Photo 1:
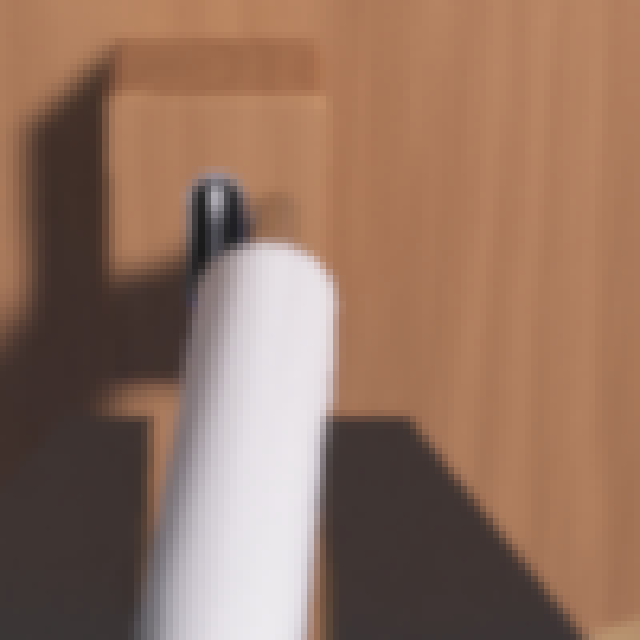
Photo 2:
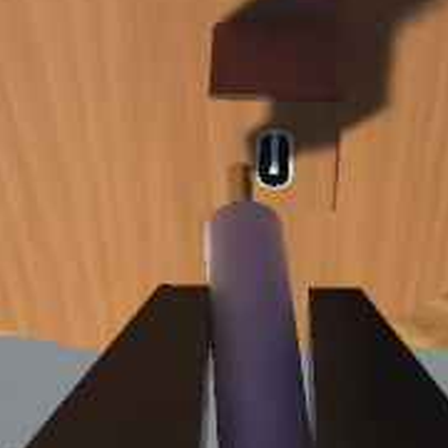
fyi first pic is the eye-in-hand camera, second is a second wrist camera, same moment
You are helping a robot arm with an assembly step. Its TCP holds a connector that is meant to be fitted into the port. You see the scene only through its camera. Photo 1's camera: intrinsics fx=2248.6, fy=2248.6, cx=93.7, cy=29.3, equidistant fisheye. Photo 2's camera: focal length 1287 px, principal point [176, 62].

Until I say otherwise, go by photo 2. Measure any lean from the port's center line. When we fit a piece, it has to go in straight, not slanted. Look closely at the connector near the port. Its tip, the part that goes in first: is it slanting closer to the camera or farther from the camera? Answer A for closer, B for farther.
B
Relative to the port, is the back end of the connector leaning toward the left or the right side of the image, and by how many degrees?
Toward the right side, 5 degrees
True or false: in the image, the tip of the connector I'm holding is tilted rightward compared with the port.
False
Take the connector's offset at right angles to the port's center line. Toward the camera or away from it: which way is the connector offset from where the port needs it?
Away
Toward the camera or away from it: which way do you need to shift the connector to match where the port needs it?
Toward
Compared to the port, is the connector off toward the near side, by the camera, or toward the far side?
Toward the far side, 1.3 mm.
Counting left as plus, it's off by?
3.6 mm
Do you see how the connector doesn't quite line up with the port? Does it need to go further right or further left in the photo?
It needs to go further right.
